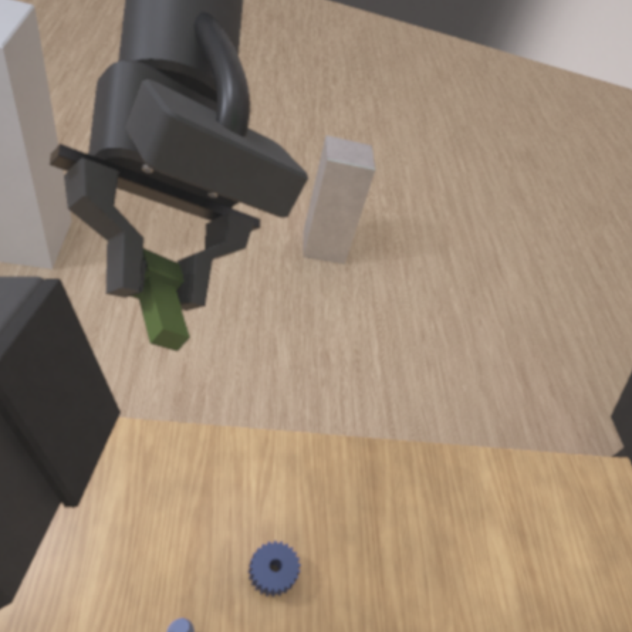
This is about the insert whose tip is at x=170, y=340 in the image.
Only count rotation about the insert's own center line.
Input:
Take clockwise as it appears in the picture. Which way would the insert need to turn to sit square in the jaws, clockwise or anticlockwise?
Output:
Anticlockwise
